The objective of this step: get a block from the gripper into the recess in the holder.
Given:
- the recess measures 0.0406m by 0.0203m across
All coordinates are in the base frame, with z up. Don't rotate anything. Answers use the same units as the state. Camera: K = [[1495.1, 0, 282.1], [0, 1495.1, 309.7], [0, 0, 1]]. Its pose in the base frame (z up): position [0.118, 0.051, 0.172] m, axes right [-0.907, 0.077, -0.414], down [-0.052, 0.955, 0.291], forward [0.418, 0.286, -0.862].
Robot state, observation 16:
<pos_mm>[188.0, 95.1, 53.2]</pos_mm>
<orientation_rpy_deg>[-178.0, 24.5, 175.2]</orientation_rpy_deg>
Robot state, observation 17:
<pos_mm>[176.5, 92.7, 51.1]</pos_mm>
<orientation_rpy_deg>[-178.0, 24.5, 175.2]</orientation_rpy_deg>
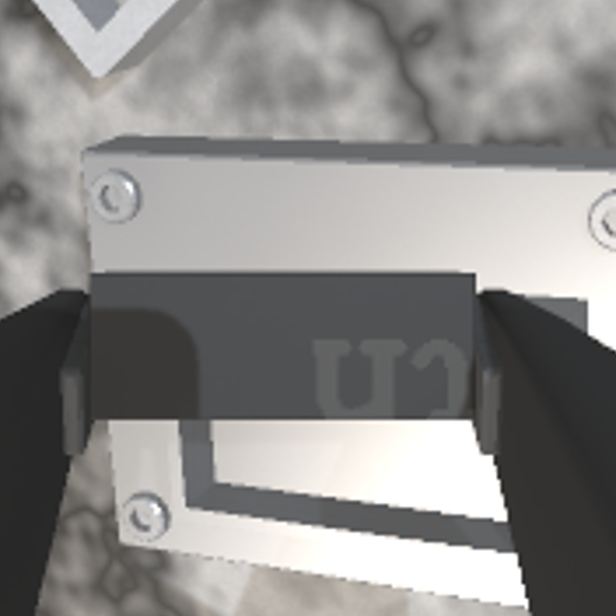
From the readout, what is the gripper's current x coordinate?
176.5

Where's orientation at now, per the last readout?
[-178.0, 24.5, 175.2]

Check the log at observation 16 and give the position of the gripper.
[188.0, 95.1, 53.2]
